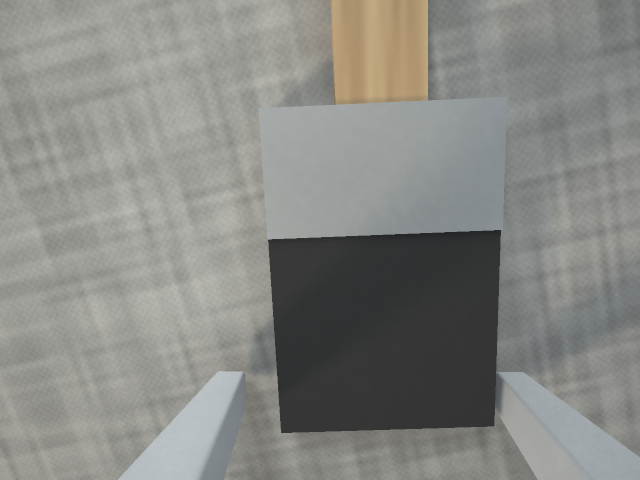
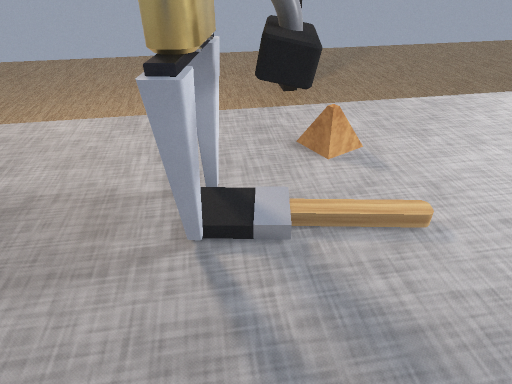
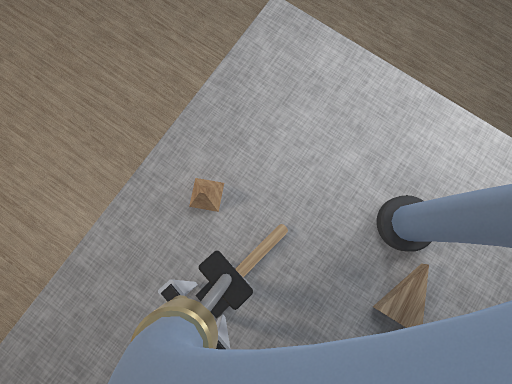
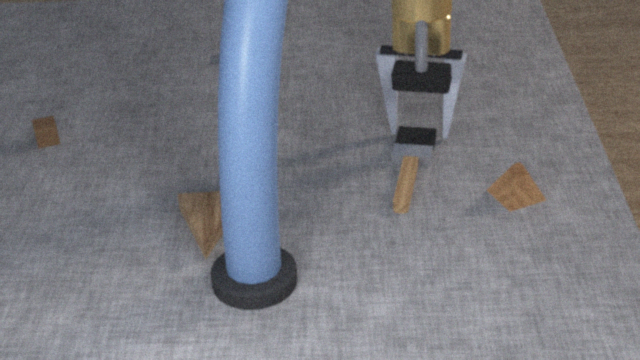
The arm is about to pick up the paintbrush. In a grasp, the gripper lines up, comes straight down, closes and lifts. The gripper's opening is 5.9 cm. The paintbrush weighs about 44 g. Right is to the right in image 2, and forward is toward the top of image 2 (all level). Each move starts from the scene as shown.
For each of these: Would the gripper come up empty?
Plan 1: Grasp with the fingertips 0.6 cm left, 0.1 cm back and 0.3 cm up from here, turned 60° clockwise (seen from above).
Yes
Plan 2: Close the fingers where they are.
No
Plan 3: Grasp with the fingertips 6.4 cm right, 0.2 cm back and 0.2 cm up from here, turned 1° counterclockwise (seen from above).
No
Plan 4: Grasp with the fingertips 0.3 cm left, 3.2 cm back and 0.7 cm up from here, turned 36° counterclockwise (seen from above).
Yes
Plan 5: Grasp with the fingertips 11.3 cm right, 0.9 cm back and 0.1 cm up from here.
No
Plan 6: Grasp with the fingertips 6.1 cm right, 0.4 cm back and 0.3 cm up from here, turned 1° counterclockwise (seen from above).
No
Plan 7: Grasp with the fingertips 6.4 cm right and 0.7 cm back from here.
No
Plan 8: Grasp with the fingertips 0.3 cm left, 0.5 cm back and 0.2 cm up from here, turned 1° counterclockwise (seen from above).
No
